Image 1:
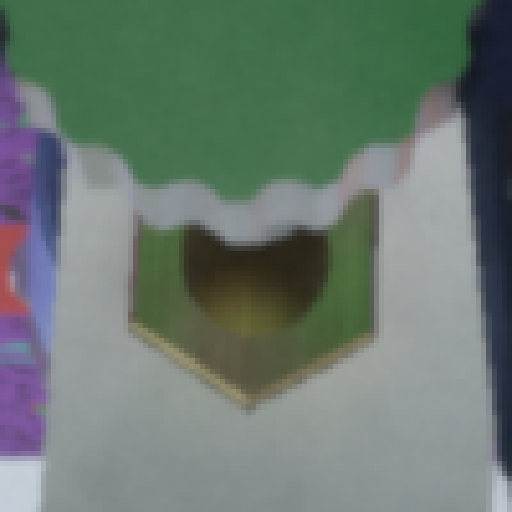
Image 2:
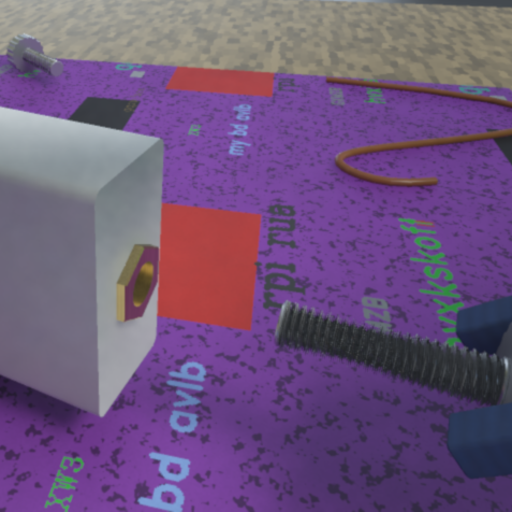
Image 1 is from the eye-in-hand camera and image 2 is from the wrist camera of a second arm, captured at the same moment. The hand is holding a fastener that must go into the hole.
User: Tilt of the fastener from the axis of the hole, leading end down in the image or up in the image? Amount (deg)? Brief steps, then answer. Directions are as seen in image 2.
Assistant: Leading end at (280, 322)
30 mm back along its center line: (443, 368)
If it were straight, that would be at (442, 372)
The difference has a component of 4.6 px up in the image
At about 5.47 px/mm, that's 4.6 / 5.47 = 0.8 mm
Its back end leans asin(0.8 / 30) = 2° that way, so its leading end points down in the image
=> 2 degrees down
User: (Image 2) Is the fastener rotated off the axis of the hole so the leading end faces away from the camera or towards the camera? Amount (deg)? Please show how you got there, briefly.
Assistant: Leading end at (280, 322)
30 mm back along its center line: (443, 368)
If it were straight, that would be at (442, 372)
The difference has a component of 0.4 px away from the camera
At about 0.69 px/mm, that's 0.4 / 0.69 = 0.6 mm
Its back end leans asin(0.6 / 30) = 1° that way, so its leading end points towards the camera
=> 1 degree towards
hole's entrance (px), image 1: (255, 256)
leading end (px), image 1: (251, 161)
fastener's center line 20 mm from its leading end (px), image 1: (247, 83)
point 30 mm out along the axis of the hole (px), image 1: (265, 160)
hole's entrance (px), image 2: (143, 283)
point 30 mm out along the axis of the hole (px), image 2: (276, 325)
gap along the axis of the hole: 30.5 mm
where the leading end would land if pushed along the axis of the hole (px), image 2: (144, 281)
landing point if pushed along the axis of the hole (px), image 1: (243, 259)
